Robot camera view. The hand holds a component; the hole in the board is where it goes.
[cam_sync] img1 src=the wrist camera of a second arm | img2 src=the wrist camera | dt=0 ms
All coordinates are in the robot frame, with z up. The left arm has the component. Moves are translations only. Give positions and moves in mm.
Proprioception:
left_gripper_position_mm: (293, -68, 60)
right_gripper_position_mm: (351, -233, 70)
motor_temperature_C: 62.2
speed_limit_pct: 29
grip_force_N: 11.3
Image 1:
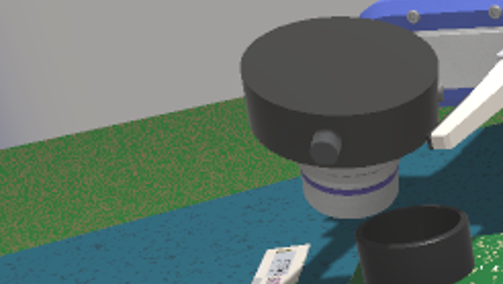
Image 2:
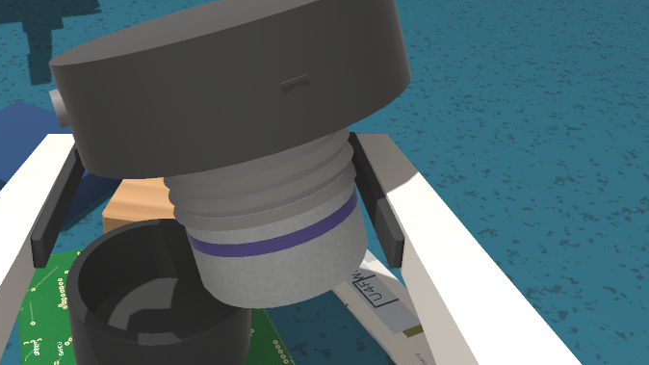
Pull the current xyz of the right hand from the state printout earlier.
(351, -233, 70)
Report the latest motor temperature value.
62.2 C
